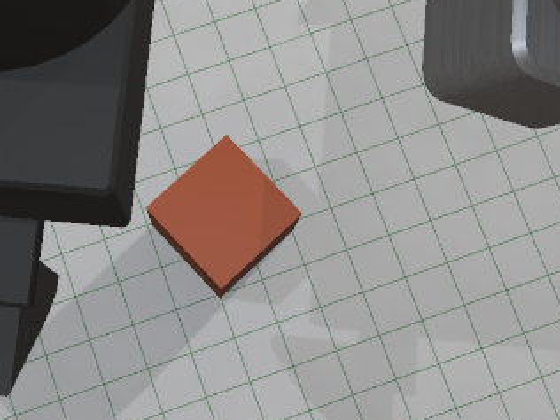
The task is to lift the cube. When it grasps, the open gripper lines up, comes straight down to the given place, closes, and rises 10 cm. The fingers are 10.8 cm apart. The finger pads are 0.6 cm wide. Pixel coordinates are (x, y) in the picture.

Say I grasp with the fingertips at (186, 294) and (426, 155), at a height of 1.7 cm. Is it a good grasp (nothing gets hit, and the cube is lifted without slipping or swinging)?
No
